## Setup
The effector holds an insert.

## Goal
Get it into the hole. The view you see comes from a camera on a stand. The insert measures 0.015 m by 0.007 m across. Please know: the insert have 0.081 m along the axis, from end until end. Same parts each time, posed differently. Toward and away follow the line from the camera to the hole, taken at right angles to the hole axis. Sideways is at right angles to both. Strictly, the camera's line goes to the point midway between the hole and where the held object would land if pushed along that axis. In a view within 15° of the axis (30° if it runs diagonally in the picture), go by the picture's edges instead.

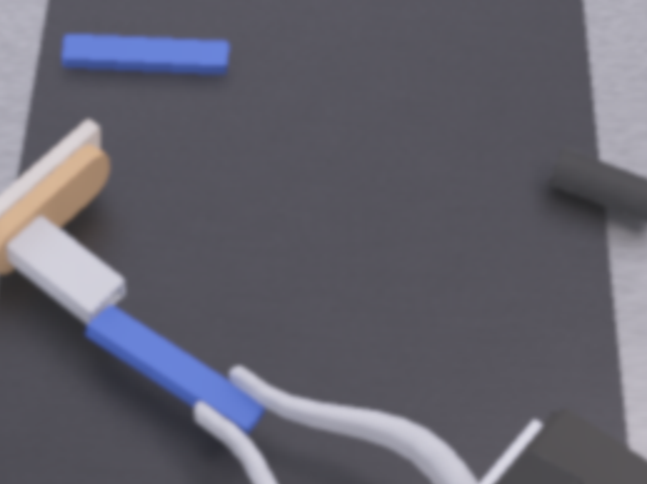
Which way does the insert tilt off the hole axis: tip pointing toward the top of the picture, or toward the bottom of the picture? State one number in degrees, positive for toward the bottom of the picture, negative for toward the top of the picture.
5
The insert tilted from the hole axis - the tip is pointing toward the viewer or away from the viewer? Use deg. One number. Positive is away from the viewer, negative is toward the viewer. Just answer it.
-2
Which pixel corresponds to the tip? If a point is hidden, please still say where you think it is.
(97, 319)

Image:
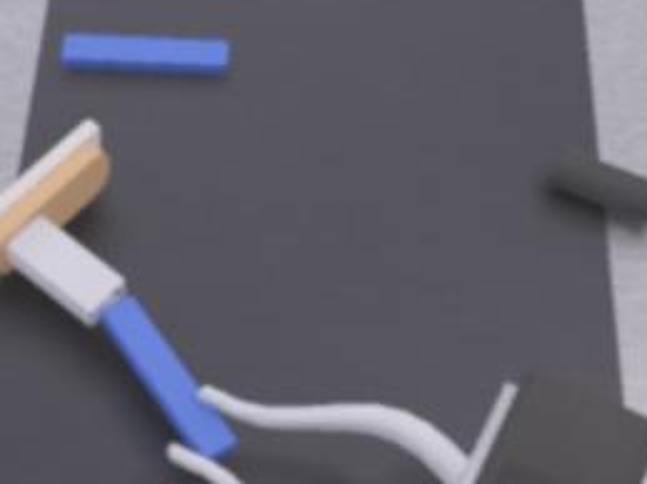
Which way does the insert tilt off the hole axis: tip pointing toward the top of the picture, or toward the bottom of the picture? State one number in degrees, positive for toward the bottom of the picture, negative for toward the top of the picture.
-14
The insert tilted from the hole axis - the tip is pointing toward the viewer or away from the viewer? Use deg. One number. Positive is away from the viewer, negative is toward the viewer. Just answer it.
7
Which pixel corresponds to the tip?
(115, 306)

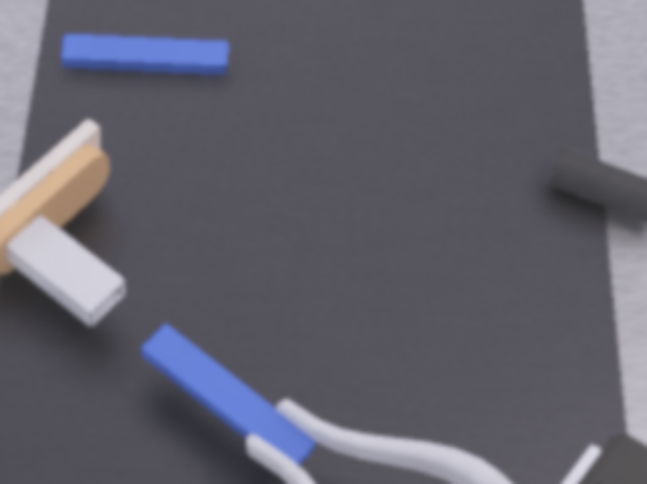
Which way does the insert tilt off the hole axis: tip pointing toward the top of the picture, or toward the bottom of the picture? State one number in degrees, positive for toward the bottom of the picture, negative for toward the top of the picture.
0
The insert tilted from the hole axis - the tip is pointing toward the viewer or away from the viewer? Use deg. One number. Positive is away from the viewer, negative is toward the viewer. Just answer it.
0
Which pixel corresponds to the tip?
(153, 339)

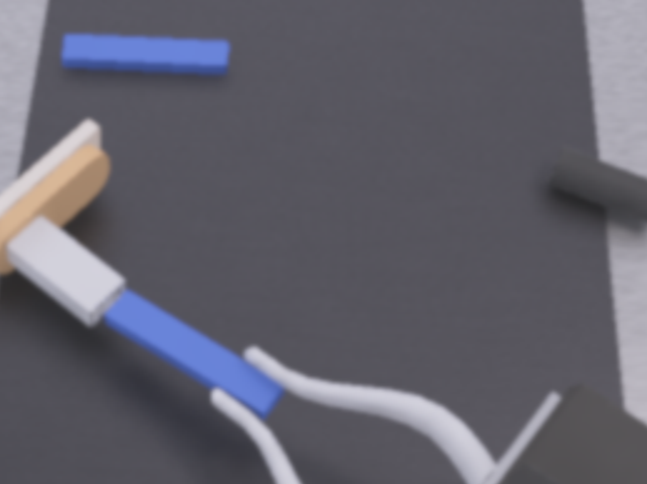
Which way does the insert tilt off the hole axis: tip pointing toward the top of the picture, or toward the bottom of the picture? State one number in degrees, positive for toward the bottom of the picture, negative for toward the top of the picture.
6
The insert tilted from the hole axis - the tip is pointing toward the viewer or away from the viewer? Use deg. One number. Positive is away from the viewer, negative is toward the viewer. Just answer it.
3
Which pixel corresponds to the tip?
(115, 305)
